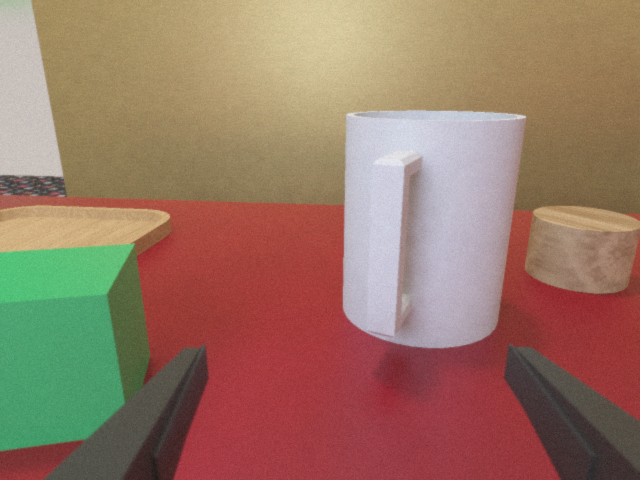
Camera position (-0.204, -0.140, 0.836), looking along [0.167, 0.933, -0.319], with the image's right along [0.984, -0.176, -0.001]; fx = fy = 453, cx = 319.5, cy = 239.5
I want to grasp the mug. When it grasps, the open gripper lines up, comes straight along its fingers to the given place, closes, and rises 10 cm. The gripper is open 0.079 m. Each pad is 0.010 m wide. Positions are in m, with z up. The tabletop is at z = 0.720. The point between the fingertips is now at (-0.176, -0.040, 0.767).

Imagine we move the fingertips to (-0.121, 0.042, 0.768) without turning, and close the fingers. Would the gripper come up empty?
No

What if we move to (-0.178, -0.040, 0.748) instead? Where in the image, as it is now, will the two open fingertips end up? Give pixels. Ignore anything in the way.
(206, 419) and (491, 418)

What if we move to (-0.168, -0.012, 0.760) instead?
(239, 327) and (477, 327)

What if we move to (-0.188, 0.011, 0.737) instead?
(189, 355) and (393, 354)

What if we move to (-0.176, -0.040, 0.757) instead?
(210, 391) and (501, 390)

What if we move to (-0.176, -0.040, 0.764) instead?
(208, 369) and (504, 369)

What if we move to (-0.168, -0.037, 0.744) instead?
(244, 418) and (515, 417)
